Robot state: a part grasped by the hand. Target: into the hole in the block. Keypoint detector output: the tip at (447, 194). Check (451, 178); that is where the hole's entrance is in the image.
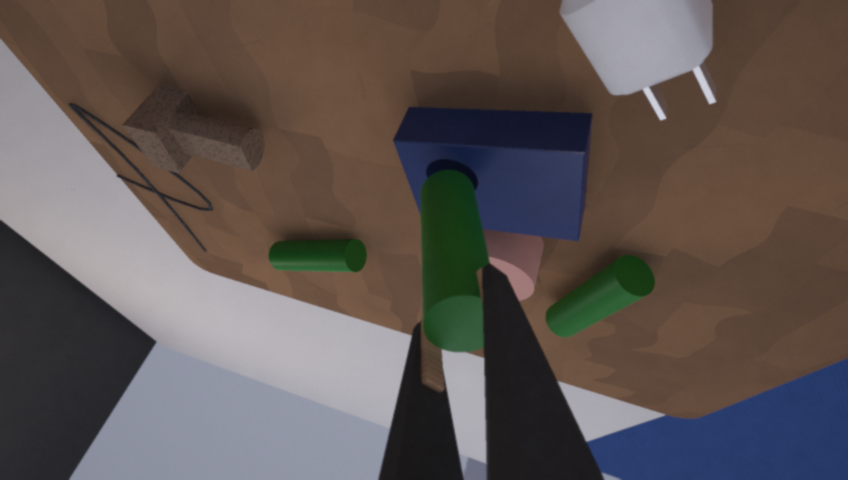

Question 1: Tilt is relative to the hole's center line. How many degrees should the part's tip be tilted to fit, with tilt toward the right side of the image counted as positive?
13°
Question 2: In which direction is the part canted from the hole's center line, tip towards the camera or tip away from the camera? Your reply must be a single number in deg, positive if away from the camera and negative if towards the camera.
27
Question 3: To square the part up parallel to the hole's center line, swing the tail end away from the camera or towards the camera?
Away
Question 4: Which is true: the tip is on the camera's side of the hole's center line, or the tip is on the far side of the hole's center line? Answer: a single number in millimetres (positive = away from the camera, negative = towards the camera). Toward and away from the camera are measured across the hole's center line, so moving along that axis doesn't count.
-1.8
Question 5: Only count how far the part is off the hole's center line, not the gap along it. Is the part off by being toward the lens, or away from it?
Toward the lens, 1.8 mm.
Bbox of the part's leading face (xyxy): [420, 169, 474, 217]
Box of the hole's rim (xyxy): [426, 159, 478, 195]
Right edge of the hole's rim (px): (477, 187)
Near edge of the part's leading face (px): (452, 170)
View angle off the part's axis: 29 degrees
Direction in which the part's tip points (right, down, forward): [-0.01, -0.57, 0.82]
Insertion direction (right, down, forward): [0.31, -0.81, 0.50]
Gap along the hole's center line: 9.4 mm
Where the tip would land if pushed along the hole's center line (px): (454, 176)
